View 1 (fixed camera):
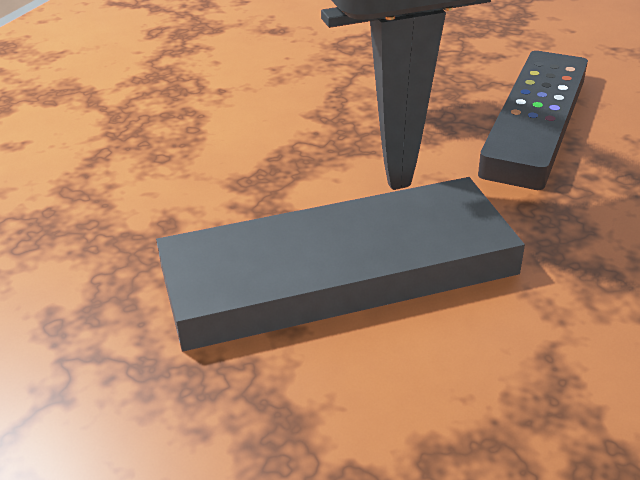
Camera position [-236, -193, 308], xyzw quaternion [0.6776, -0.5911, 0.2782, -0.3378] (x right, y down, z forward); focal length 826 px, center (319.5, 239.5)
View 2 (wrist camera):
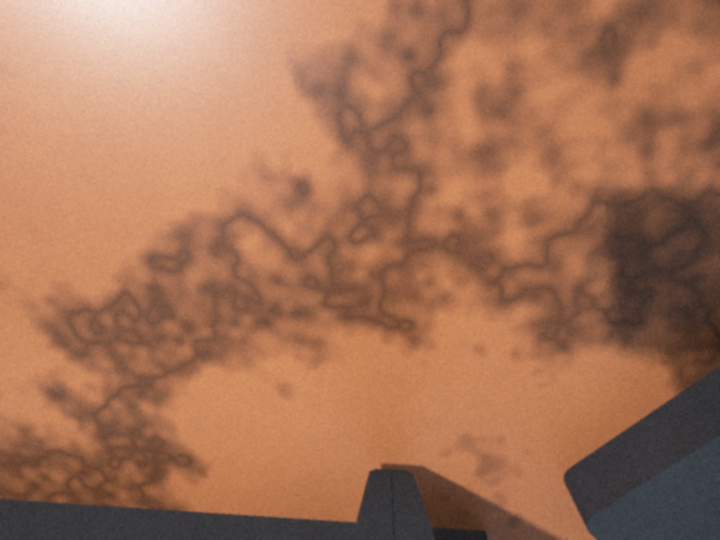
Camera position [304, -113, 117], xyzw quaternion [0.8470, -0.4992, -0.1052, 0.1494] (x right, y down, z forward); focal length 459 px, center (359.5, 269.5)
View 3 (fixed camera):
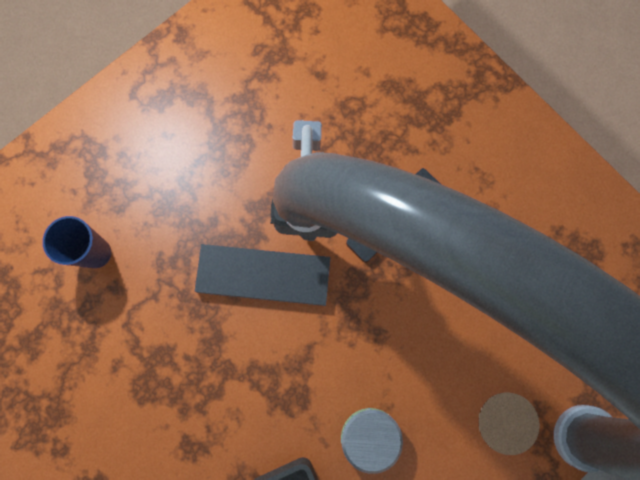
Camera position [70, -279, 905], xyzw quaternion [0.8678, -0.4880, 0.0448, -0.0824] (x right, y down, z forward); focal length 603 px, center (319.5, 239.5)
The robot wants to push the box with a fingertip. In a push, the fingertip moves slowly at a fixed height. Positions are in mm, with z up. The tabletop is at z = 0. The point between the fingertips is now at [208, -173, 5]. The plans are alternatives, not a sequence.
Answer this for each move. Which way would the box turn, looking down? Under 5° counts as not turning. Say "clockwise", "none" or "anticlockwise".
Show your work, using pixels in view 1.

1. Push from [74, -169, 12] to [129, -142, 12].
Center of mass: [338, 256]
Path: [373, 321] to [336, 249]
The line of the push goes through the center of mass.
That leaves almost no lever to turn it.
Answer: none

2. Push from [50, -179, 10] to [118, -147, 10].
Center of mass: [338, 256]
Path: [389, 359] to [341, 266]
Looking along the push, its line passes 1 mm left of the center of mass.
That leaves almost no lever to turn it.
Answer: none

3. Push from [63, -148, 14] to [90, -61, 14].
Center of mass: [338, 256]
Path: [330, 328] to [180, 280]
Looking along the push, its line passes 58 mm left of the center of mass.
Pushing on the left turns it clockwise.
Answer: clockwise

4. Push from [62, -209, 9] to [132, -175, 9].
Center of mass: [338, 256]
Path: [450, 349] to [394, 255]
Looking along the push, its line passes 31 mm right of the center of mass.
Pushing on the right turns it counterclockwise.
Answer: anticlockwise

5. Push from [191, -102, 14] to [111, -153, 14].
Center of mass: [338, 256]
Path: [285, 181] to [351, 269]
The line of the push goes through the center of mass.
That leaves almost no lever to turn it.
Answer: none

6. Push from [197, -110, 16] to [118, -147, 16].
Center of mass: [338, 256]
Path: [299, 176] to [342, 257]
The line of the push goes through the center of mass.
That leaves almost no lever to turn it.
Answer: none

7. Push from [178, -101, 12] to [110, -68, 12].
Center of mass: [338, 256]
Path: [280, 196] to [200, 260]
Looking along the push, its line passes 62 mm right of the center of mass.
Pushing on the right turns it counterclockwise.
Answer: anticlockwise

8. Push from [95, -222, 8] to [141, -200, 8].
Center of mass: [338, 256]
Path: [476, 307] to [437, 250]
Looking along the push, its line passes 57 mm right of the center of mass.
Pushing on the right turns it counterclockwise.
Answer: anticlockwise
